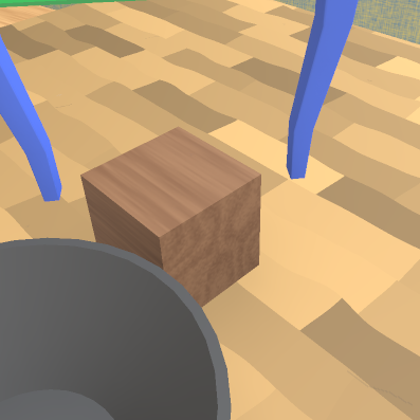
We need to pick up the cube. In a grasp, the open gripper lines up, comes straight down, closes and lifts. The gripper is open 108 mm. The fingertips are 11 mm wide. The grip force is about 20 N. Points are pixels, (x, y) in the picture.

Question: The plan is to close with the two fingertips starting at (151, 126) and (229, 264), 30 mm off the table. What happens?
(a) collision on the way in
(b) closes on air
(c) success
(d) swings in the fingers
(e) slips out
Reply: c
